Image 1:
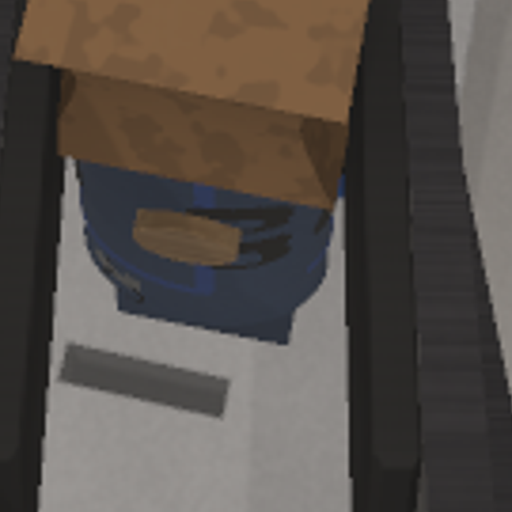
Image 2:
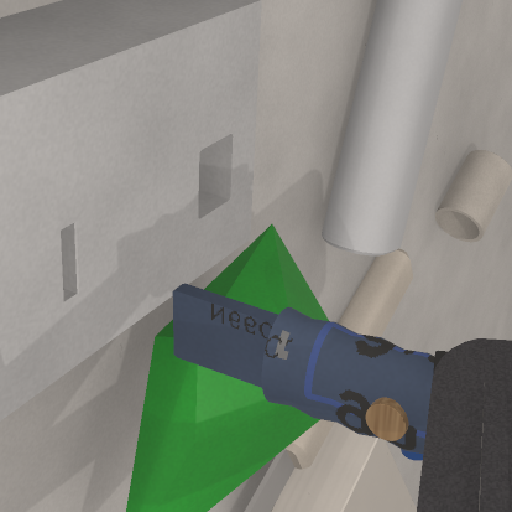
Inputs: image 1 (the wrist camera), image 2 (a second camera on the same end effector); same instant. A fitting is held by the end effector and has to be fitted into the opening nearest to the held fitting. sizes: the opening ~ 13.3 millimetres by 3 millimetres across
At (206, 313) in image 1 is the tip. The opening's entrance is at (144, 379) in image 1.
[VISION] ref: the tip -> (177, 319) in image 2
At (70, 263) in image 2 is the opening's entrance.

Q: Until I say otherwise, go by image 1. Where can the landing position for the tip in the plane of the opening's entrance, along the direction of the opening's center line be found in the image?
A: (204, 370)
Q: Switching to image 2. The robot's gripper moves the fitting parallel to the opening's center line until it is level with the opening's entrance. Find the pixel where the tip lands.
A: (78, 282)
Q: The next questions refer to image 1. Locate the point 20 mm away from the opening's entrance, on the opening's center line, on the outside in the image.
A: (140, 320)
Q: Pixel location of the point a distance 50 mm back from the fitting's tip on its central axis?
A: (205, 86)
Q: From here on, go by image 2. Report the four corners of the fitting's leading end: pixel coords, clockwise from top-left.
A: (172, 291), (181, 284), (182, 346), (173, 354)
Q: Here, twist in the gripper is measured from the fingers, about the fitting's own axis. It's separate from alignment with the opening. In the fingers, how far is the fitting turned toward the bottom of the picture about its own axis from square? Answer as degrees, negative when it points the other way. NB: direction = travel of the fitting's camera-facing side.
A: -10
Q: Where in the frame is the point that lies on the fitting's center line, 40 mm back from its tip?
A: (406, 398)
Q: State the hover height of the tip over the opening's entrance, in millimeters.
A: 19.2 mm
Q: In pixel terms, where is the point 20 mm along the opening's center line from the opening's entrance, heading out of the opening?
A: (175, 302)
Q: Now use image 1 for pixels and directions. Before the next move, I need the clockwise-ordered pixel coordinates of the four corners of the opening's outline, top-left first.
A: (67, 341), (229, 378), (221, 417), (58, 379)
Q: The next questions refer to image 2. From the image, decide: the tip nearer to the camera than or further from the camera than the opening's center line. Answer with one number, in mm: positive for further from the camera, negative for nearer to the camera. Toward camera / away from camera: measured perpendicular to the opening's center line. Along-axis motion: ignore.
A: 4.2
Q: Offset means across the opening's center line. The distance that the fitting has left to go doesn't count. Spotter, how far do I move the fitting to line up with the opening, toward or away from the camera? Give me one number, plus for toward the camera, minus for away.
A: +4.2 mm
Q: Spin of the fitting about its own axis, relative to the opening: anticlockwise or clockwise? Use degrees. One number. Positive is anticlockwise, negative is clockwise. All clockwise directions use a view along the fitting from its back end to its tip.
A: 1
